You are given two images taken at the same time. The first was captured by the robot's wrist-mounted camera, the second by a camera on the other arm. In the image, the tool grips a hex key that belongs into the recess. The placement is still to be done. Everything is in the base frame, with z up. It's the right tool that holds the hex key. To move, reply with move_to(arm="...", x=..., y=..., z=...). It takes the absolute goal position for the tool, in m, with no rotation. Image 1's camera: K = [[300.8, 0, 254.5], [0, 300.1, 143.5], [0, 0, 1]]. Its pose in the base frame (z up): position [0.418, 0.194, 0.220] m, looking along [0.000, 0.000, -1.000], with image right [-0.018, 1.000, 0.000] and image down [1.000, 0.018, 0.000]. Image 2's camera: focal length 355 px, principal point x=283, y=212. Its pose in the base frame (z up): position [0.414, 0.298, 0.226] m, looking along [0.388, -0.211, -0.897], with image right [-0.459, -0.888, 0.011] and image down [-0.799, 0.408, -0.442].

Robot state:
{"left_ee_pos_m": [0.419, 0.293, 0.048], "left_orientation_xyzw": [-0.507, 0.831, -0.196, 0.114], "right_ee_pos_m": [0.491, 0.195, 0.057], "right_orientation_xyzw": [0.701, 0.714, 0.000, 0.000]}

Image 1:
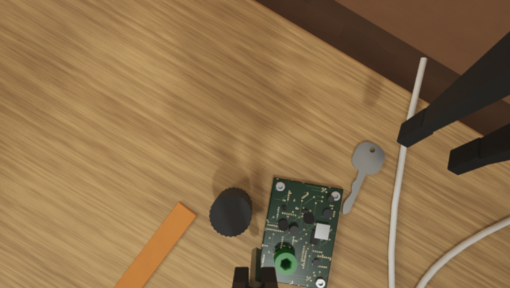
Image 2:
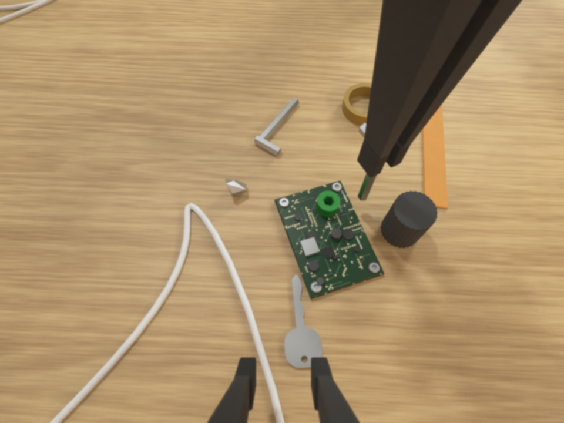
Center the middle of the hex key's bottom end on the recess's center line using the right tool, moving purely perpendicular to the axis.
move_to(arm="right", x=0.500, y=0.216, z=0.057)
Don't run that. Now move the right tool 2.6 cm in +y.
move_to(arm="right", x=0.491, y=0.221, z=0.057)
